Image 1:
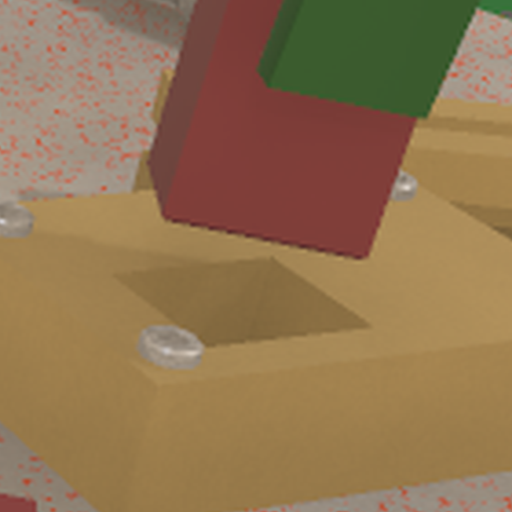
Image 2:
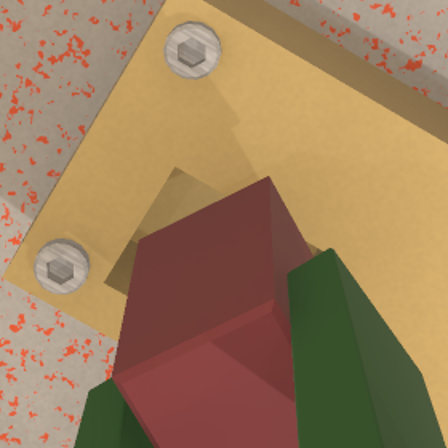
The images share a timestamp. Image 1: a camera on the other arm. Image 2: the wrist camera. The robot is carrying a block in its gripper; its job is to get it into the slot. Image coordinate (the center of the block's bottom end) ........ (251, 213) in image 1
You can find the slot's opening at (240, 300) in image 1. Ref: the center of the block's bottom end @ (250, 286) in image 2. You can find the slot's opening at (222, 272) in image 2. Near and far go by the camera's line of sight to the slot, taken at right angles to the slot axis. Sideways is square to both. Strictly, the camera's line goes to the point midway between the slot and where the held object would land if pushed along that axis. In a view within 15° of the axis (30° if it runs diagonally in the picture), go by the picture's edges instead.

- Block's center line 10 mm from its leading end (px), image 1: (277, 134)
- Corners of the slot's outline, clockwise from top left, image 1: (109, 273), (271, 256), (375, 327), (206, 347)
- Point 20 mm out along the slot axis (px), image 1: (286, 140)
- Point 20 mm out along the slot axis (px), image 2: (210, 351)
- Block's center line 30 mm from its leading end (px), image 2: (250, 436)
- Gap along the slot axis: 8.9 mm
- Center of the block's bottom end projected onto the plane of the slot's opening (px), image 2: (253, 255)
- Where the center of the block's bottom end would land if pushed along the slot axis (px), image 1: (232, 282)

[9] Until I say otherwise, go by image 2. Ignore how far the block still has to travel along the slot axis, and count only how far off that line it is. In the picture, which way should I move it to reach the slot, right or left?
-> left

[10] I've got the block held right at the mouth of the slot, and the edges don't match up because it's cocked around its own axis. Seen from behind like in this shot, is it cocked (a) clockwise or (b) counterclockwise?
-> a

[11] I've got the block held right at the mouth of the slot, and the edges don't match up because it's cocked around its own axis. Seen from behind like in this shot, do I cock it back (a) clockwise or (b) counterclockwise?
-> b

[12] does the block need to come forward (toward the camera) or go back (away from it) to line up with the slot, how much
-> back, 2.7 mm

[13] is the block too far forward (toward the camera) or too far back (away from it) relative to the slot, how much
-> too far forward, 2.7 mm

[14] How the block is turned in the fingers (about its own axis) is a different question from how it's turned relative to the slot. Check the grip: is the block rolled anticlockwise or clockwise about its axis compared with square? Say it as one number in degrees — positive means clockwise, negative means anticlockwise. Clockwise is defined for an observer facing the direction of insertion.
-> 5.8

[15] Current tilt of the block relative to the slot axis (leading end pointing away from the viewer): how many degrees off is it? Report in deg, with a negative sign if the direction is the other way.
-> -1.2

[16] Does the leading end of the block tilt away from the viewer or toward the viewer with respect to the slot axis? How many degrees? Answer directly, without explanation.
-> Toward, 1.2 deg

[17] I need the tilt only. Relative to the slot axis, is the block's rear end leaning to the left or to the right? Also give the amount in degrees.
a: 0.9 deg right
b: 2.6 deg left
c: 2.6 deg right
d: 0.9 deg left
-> c

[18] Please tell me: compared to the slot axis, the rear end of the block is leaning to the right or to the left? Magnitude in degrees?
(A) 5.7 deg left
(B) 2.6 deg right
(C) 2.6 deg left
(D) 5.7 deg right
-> B

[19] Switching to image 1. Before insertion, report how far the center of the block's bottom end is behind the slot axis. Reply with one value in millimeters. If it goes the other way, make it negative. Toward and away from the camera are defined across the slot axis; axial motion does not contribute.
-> 4.1

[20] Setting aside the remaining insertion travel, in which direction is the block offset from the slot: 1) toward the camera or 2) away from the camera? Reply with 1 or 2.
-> 2
